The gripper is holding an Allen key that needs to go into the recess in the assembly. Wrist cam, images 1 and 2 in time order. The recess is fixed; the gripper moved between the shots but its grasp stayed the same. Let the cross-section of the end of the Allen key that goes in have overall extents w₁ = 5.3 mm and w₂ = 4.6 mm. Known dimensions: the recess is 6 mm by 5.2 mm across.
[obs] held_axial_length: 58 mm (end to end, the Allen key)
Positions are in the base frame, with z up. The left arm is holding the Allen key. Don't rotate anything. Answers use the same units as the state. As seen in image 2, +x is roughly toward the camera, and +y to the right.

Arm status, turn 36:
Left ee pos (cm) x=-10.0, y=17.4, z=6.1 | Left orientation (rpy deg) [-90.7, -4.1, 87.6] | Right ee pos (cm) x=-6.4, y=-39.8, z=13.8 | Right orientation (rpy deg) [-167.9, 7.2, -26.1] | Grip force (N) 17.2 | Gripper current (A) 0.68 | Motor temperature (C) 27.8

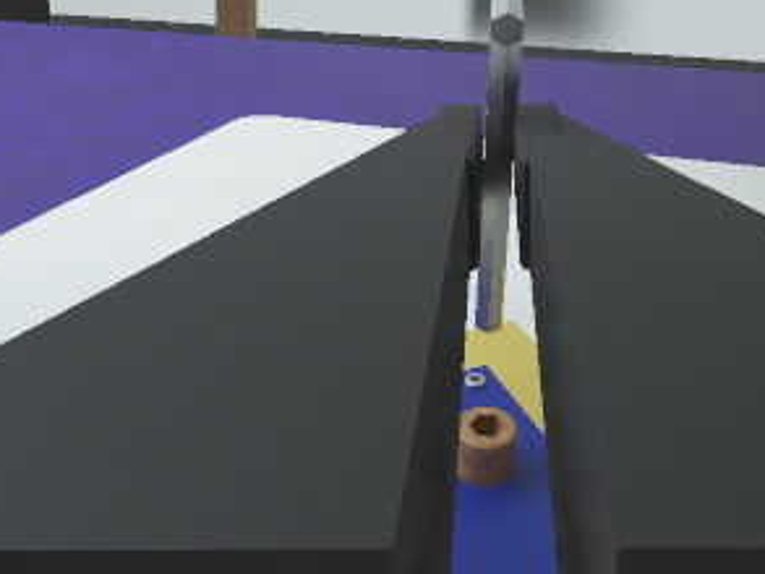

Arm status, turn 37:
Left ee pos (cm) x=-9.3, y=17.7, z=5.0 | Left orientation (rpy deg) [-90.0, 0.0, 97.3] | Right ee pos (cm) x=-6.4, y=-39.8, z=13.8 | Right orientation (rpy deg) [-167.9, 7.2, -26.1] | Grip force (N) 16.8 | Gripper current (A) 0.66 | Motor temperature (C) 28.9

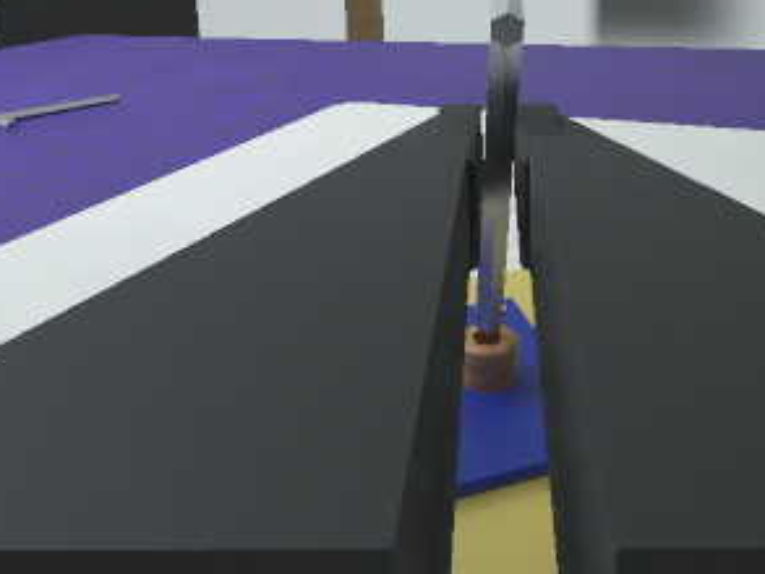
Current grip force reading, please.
16.8 N
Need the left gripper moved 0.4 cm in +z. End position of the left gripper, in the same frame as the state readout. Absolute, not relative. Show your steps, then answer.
Now at x=-9.3, y=17.7, z=5.0
Move by x=0.0, y=0.0, z=0.4
x: -9.3 + 0.0 = -9.3
y: 17.7 + 0.0 = 17.7
z: 5.0 + 0.4 = 5.4
Answer: x=-9.3, y=17.7, z=5.4
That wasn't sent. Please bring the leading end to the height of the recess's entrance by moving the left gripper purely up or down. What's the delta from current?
x=0.0, y=0.0, z=-0.2
